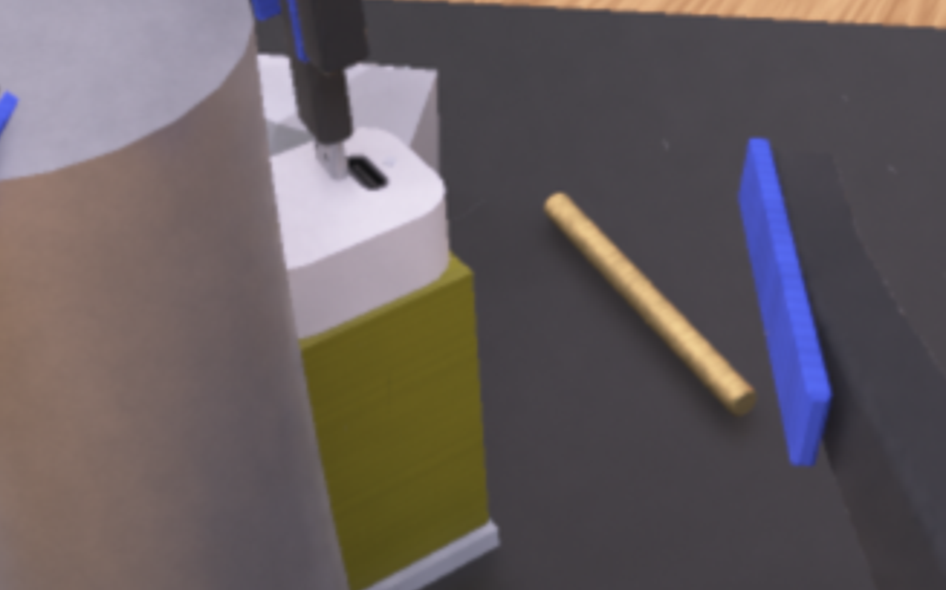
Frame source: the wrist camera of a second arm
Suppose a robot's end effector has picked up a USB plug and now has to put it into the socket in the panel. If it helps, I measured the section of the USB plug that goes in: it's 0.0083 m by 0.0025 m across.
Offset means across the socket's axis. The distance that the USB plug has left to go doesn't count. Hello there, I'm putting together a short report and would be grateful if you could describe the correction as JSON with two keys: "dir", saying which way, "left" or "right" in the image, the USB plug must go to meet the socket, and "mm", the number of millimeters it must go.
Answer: {"dir": "right", "mm": 4.6}

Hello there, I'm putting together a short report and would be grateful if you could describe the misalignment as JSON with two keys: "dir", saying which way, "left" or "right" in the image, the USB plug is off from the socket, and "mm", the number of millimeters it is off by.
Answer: {"dir": "left", "mm": 4.6}

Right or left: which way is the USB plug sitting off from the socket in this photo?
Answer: left
